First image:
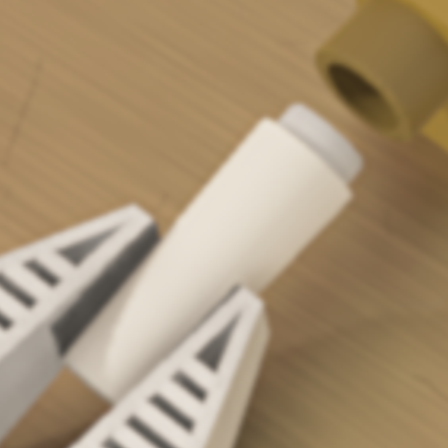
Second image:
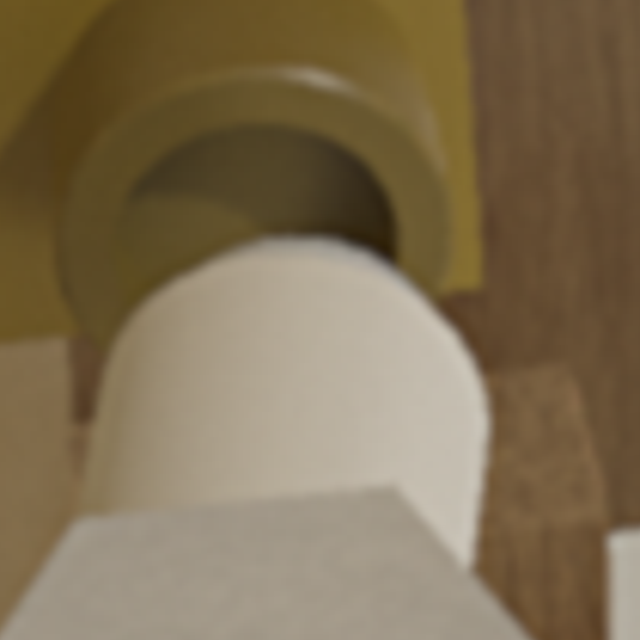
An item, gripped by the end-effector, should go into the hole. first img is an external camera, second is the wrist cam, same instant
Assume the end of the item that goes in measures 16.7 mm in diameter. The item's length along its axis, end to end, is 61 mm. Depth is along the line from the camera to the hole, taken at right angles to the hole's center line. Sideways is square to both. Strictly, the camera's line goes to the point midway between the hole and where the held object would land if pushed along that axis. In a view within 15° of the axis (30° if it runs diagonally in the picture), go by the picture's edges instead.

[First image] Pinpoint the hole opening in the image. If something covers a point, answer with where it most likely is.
(362, 96)
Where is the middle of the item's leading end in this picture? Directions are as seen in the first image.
(329, 134)
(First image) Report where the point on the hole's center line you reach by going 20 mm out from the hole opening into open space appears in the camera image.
(289, 173)
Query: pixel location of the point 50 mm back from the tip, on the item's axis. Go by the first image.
(140, 343)
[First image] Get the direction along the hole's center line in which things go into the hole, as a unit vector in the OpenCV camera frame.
[0.60, -0.68, 0.42]
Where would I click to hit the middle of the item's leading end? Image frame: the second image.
(302, 360)
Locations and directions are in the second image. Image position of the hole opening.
(256, 248)
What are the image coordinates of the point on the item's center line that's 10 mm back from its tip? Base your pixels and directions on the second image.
(285, 465)
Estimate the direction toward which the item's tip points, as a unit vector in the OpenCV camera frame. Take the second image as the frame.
[0.11, -0.50, 0.86]
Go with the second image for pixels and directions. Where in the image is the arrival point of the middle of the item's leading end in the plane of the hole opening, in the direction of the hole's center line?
(288, 260)
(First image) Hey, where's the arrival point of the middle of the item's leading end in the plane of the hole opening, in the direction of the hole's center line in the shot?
(366, 95)
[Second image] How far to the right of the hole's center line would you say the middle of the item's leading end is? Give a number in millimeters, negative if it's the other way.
2
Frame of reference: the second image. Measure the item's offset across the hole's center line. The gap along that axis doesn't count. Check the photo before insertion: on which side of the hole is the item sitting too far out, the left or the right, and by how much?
The right, 2 mm
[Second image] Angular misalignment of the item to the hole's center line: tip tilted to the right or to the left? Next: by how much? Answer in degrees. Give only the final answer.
Right, 10°
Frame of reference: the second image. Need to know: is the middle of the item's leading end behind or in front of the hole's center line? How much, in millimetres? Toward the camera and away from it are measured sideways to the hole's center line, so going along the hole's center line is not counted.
Behind, 1 mm
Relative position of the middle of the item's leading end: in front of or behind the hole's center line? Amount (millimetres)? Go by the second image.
Behind, 1 mm
